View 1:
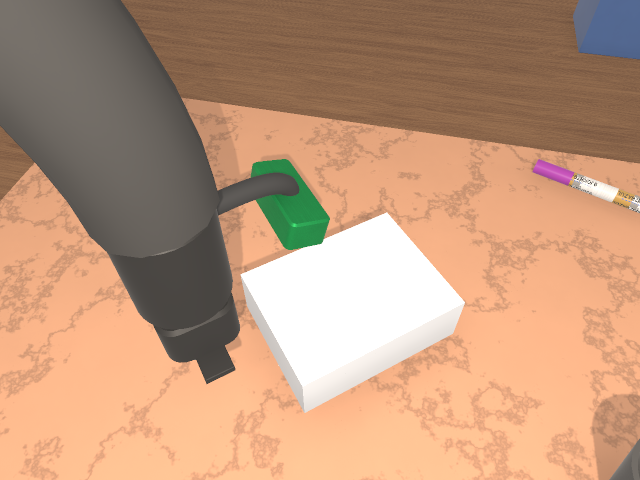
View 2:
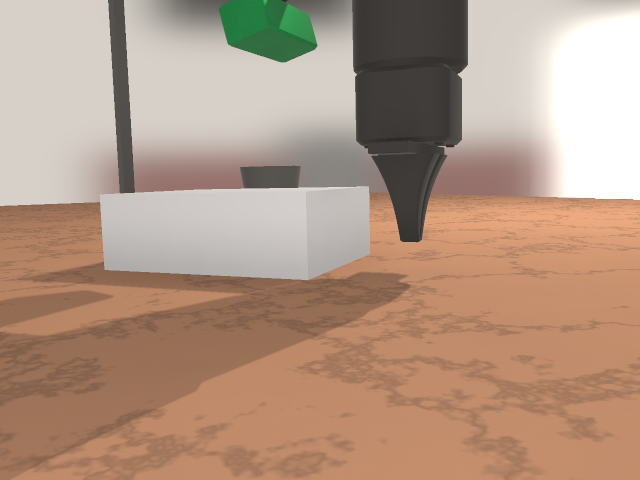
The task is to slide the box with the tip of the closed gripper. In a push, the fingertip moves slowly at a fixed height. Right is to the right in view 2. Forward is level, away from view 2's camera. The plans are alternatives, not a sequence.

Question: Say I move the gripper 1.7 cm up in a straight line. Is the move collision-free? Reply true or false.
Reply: true

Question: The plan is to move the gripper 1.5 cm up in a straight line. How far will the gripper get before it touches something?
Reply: All the way

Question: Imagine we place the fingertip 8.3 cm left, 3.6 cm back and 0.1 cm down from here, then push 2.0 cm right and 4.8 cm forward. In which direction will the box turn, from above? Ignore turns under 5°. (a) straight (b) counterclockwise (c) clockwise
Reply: b

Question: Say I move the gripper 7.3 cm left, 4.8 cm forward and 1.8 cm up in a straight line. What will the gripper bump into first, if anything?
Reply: The box

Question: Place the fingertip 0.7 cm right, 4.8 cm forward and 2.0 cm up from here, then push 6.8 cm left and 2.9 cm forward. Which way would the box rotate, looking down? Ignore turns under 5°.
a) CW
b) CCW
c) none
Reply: b

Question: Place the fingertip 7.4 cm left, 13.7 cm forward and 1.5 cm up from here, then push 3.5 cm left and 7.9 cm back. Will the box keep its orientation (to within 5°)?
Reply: Yes
